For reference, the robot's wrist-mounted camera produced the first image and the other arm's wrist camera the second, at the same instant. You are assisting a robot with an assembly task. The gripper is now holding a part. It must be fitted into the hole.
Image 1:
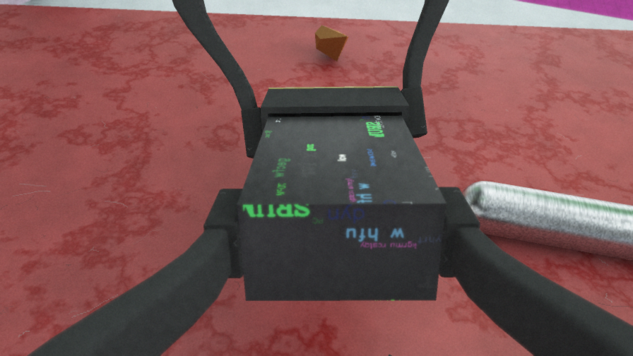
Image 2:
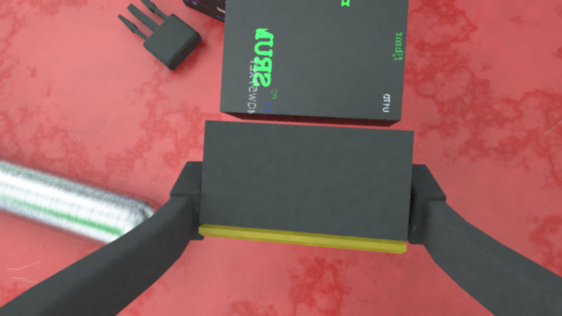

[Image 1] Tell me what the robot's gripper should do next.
It's lined up and straight, so slide it straight in.
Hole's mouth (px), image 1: (334, 149)
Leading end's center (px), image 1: (334, 151)
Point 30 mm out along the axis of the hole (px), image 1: (336, 186)
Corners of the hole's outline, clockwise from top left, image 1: (267, 113), (402, 112), (397, 183), (271, 184)
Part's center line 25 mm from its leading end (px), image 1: (336, 182)
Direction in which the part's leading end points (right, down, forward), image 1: [0.01, -0.41, 0.91]
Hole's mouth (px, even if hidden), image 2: (310, 128)
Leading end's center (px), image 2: (311, 120)
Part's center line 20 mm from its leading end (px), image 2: (315, 45)
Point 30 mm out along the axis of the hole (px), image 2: (317, 16)
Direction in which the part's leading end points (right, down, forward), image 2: [-0.06, 1.00, 0.02]
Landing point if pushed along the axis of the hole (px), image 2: (310, 128)
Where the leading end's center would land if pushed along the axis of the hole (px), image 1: (334, 149)
